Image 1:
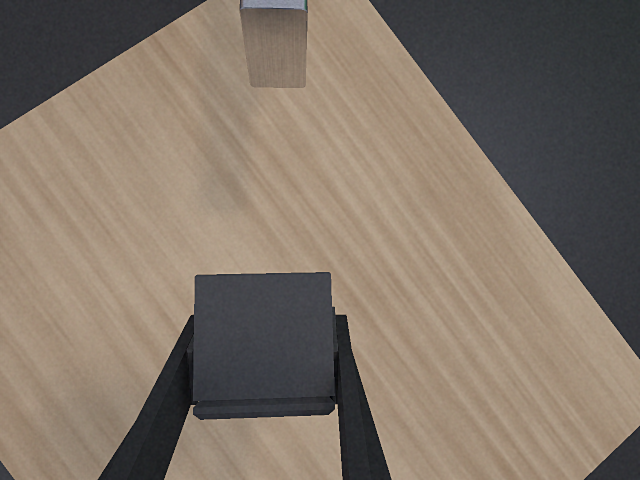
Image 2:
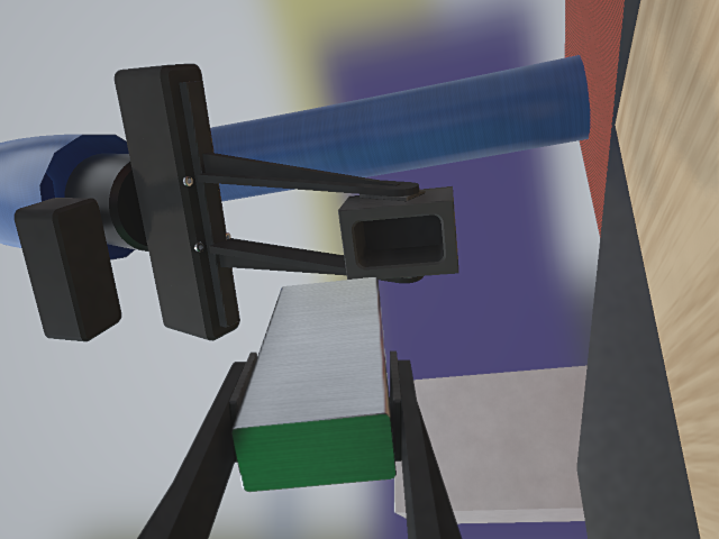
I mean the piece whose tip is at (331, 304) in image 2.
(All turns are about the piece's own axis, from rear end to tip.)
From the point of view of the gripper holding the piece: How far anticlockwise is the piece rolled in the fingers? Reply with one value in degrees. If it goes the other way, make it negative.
5
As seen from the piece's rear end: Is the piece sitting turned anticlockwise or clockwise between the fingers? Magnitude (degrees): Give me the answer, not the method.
anticlockwise, 5°
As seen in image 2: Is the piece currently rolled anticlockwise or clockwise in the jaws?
anticlockwise
